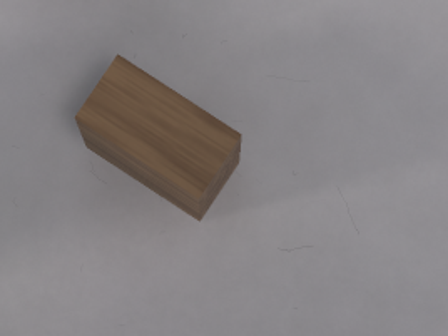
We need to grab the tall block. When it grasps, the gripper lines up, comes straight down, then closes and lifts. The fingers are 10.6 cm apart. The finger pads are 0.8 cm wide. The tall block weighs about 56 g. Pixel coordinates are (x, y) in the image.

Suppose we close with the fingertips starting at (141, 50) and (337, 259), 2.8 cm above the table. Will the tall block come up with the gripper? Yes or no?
No
